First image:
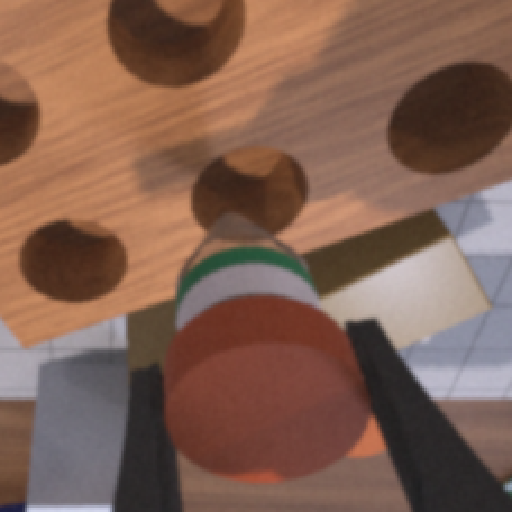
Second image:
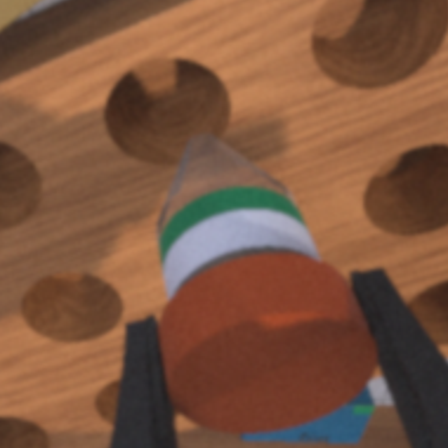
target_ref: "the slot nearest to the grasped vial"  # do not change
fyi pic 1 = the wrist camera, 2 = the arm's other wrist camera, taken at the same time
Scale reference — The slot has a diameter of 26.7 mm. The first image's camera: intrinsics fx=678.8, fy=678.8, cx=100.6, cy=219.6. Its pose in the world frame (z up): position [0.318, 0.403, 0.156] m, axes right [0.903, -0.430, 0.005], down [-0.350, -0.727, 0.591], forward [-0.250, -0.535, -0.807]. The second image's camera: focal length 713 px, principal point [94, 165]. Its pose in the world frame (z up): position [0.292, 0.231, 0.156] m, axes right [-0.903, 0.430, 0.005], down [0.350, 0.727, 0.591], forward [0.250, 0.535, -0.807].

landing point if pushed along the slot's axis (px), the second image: [195, 115]
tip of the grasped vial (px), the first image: [230, 224]
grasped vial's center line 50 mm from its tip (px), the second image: [267, 360]

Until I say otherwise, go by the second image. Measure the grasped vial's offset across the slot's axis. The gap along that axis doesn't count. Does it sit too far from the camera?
Yes.
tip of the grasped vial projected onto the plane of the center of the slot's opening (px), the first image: [222, 195]
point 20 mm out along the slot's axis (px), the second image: [176, 170]

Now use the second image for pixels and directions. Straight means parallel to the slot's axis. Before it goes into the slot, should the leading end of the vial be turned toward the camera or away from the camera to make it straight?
away

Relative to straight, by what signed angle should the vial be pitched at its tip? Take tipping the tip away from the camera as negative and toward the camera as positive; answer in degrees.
-5°
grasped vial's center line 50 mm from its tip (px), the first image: [263, 402]
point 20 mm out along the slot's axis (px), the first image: [266, 252]
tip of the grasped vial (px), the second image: [202, 145]
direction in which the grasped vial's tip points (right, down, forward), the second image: [-0.07, -0.64, 0.76]
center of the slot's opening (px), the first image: [249, 197]

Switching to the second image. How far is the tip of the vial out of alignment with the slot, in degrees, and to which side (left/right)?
3 degrees, left

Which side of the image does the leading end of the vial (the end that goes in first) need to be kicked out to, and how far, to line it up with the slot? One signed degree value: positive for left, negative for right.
-3°
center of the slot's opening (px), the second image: [167, 114]
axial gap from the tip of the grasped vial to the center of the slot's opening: 1.11 cm
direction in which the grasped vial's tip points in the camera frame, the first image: [0.06, -0.53, 0.84]
